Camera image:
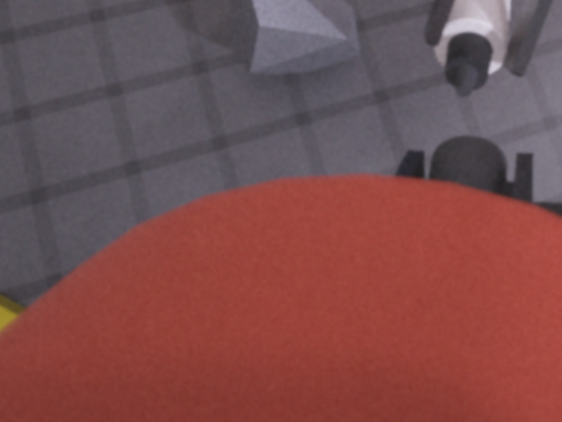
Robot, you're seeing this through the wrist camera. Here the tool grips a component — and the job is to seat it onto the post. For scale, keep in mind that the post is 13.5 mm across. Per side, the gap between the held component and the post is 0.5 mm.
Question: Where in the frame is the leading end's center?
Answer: [469, 162]
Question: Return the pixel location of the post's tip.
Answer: [463, 91]
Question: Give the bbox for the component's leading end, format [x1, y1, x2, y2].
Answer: [431, 134, 507, 189]
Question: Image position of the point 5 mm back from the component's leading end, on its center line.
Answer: [467, 178]
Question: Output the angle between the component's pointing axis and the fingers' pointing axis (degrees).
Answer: 22°
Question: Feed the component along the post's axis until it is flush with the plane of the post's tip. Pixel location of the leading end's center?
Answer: [478, 92]
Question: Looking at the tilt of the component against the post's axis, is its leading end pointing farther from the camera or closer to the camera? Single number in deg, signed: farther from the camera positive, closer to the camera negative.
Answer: 2
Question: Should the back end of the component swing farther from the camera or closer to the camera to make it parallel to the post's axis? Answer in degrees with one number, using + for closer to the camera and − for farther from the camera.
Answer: -2
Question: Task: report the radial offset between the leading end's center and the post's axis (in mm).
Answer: 3.8 mm
